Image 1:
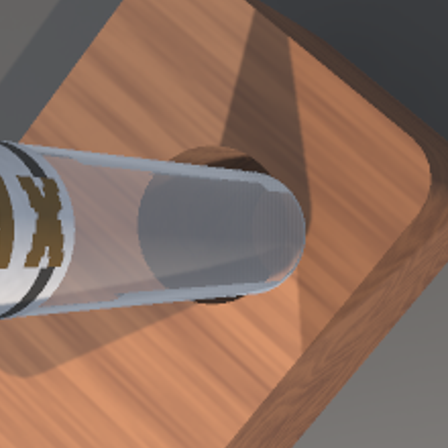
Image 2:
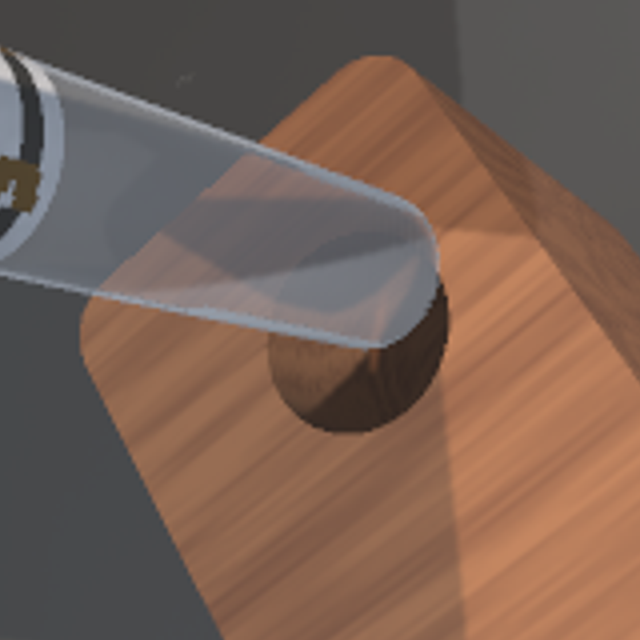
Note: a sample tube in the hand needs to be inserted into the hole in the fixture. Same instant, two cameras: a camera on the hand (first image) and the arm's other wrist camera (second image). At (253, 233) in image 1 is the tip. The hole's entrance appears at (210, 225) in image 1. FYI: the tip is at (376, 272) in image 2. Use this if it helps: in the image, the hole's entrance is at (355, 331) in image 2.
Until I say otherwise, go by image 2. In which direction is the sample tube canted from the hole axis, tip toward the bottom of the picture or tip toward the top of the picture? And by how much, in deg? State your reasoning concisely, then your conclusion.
Tip at (376, 272)
30 mm back along its center line: (100, 193)
If it were straight, that would be at (116, 135)
The difference has a component of 58.4 px toward the bottom of the picture
At about 18.26 px/mm, that's 58.4 / 18.26 = 3.2 mm
Its back end leans asin(3.2 / 30) = 6° that way, so its tip points toward the top of the picture
Final answer: up, 6°
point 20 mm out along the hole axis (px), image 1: (124, 222)
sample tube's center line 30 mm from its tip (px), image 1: (78, 231)
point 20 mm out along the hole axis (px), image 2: (193, 259)
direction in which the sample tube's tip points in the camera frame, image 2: [0.55, 0.21, 0.81]
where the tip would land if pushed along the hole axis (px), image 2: (381, 274)
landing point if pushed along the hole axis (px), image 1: (255, 233)
